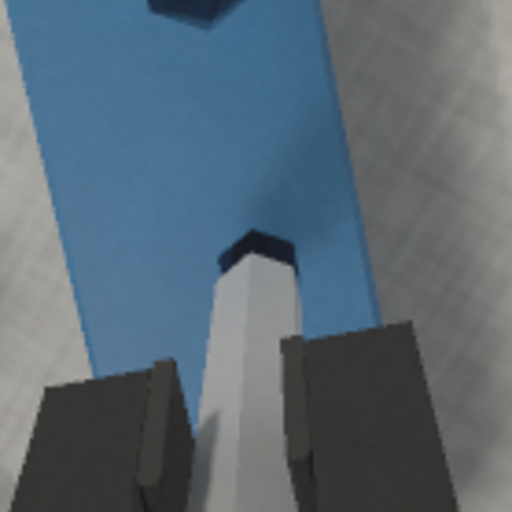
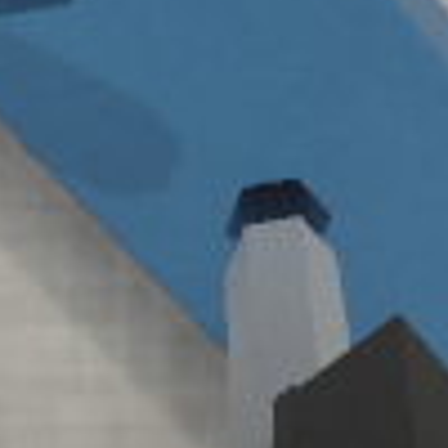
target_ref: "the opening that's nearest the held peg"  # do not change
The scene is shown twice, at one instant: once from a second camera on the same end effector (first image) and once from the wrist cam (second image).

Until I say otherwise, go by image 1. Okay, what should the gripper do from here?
It's lined up and straight, so guide it straight in.

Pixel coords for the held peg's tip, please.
(259, 295)

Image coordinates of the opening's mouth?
(259, 271)

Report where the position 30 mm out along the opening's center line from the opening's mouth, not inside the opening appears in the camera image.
(255, 389)

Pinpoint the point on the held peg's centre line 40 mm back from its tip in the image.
(251, 489)

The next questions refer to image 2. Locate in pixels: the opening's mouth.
(277, 225)

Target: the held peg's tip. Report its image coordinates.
(280, 264)

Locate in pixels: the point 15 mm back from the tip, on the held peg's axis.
(289, 357)

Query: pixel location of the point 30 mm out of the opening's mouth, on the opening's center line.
(294, 415)

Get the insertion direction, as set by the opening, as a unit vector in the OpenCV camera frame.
[-0.06, -0.35, 0.94]

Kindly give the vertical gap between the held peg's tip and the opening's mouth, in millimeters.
7.2 mm

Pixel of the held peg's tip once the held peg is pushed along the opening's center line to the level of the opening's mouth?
(277, 226)

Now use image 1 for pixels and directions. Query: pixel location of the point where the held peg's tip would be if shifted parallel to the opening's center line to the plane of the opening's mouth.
(260, 271)
